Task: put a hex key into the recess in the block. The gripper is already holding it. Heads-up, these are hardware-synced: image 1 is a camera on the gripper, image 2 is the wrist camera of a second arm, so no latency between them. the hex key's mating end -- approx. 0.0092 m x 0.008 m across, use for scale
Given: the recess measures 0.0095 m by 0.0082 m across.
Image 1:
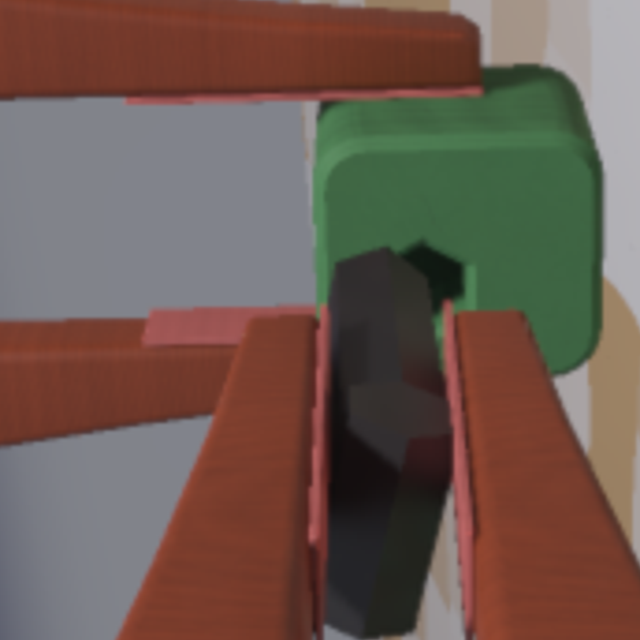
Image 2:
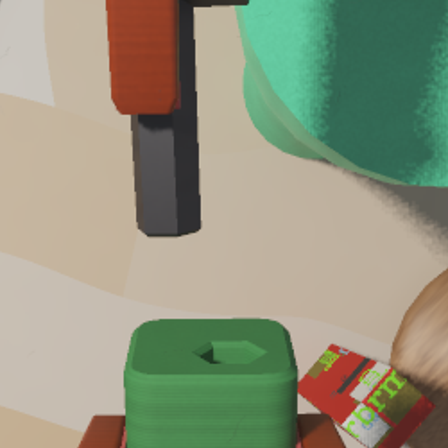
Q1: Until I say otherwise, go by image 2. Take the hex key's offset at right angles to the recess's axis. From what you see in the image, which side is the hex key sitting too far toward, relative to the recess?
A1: The left
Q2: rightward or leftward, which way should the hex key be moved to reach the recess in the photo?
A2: rightward
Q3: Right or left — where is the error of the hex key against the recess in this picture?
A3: Left
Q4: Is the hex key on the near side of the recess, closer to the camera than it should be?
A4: Yes
